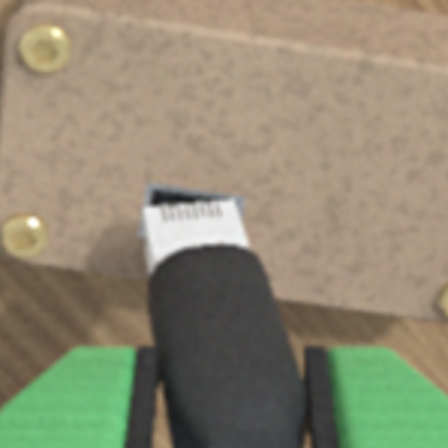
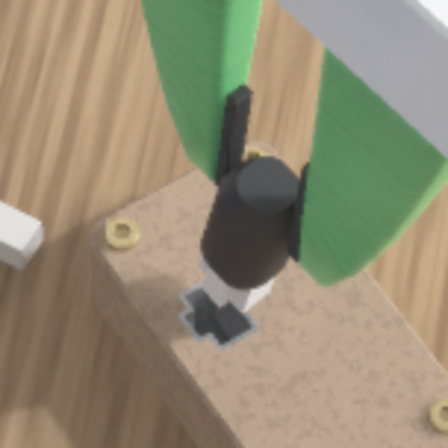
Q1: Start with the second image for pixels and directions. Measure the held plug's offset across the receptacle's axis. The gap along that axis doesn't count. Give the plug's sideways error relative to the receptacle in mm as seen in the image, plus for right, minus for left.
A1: +2 mm

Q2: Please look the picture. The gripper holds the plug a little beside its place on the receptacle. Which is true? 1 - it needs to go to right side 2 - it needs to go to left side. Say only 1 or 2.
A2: 2

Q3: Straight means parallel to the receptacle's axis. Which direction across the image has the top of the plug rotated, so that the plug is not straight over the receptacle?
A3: Right

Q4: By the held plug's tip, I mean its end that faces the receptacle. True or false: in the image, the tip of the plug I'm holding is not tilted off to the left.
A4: False

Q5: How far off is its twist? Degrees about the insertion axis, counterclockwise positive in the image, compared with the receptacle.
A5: +9.3

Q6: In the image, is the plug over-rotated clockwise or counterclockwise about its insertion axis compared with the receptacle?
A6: counterclockwise

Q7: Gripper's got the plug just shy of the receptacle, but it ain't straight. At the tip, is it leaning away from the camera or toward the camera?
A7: Away

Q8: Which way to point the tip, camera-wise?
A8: Toward the camera.

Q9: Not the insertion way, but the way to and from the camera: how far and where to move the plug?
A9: 2 mm closer to the camera

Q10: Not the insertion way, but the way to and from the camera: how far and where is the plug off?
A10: 2 mm too far from the camera

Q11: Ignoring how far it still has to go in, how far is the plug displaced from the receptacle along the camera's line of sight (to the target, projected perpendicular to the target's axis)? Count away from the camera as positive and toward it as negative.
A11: +2 mm
